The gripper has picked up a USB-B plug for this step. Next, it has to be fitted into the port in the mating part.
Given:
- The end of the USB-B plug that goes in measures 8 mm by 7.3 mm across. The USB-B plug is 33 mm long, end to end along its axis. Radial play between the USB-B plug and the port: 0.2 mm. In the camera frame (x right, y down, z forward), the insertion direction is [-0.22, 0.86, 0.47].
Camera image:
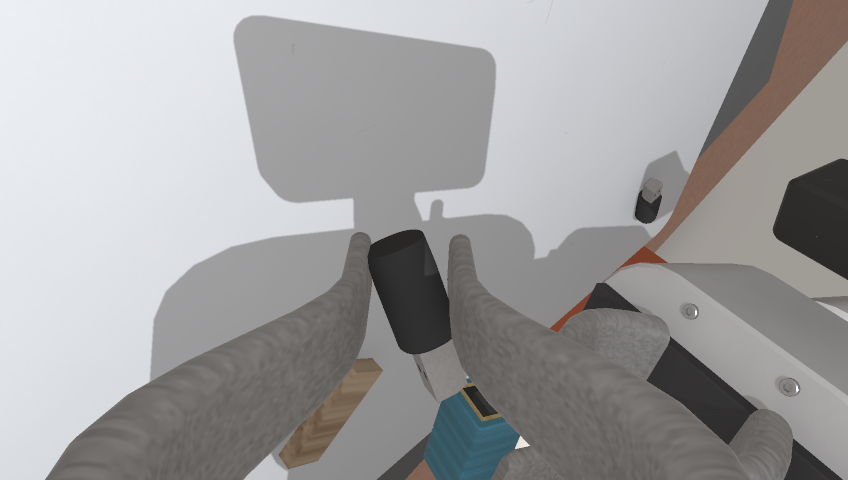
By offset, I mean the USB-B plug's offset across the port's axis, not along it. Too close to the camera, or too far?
Too close.
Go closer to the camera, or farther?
Farther.
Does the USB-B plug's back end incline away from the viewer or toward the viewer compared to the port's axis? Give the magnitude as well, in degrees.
0°
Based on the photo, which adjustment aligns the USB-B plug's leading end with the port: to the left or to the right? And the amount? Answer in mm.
right, 9 mm
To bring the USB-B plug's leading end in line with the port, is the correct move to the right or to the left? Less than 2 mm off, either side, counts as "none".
right
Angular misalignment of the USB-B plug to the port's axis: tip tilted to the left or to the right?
right
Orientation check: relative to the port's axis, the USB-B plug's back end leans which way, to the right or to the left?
left
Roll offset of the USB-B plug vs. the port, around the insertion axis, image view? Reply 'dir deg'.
cw 7
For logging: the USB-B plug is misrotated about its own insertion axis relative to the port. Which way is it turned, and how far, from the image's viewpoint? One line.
clockwise 7 degrees
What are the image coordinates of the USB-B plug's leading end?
(447, 386)
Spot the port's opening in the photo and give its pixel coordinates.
(487, 398)
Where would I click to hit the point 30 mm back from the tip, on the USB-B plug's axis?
(398, 256)
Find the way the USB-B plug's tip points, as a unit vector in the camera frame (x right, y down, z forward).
[0.32, 0.90, 0.30]
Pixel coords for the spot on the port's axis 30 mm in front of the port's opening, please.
(531, 282)
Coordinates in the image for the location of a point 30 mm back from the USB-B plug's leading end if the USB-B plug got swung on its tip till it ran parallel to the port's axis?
(487, 264)
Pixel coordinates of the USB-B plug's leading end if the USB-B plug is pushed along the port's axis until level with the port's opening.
(443, 397)
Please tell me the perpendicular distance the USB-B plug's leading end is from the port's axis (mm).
10 mm
